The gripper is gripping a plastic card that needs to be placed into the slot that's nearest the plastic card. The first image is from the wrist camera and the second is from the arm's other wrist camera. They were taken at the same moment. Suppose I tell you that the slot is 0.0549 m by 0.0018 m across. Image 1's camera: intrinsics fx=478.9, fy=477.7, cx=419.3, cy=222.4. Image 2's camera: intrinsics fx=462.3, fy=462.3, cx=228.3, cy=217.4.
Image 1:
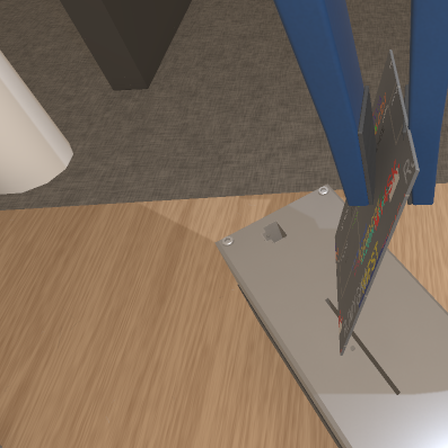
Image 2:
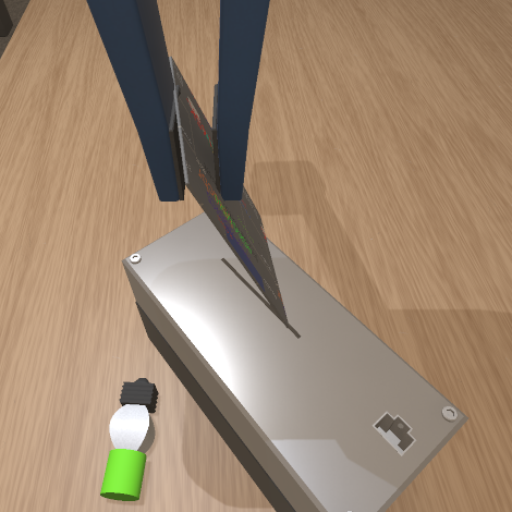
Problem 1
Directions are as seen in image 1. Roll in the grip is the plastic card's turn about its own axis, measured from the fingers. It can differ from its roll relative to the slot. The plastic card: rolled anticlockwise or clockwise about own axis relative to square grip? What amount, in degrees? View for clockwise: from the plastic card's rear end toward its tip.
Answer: anticlockwise, 10°
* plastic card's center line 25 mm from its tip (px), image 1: [352, 249]
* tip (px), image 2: [272, 267]
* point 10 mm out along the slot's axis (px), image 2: [258, 283]
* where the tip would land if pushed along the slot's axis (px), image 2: [271, 307]
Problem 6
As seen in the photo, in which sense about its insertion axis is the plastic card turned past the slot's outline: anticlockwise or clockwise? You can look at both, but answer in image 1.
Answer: clockwise
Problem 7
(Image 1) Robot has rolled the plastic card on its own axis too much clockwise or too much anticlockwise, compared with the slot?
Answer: clockwise
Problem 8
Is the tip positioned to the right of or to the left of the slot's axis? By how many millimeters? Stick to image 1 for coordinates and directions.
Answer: left, 3.1 mm
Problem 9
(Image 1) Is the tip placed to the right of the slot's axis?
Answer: no
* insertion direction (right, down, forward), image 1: [0.01, 0.64, 0.77]
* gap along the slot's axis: 30.9 mm
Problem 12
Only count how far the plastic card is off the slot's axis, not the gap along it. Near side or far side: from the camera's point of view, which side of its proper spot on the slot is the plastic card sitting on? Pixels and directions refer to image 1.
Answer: Far side
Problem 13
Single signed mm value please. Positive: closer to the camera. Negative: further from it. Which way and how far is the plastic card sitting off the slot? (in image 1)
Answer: -8.1
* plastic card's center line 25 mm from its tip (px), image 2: [252, 234]
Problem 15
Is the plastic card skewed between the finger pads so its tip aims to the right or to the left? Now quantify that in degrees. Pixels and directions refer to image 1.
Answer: left, 20°
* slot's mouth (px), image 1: [360, 343]
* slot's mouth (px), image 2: [258, 295]
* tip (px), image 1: [338, 290]
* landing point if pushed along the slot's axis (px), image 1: [348, 328]
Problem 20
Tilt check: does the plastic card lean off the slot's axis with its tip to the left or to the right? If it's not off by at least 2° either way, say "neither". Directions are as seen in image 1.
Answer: left
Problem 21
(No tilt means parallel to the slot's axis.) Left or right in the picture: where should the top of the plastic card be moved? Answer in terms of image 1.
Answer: Left
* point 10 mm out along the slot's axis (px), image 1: [357, 332]
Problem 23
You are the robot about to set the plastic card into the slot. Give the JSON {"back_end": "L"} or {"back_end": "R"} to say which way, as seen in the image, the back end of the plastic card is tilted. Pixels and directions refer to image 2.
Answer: {"back_end": "L"}
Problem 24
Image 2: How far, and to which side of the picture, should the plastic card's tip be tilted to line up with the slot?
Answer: 18° to the left
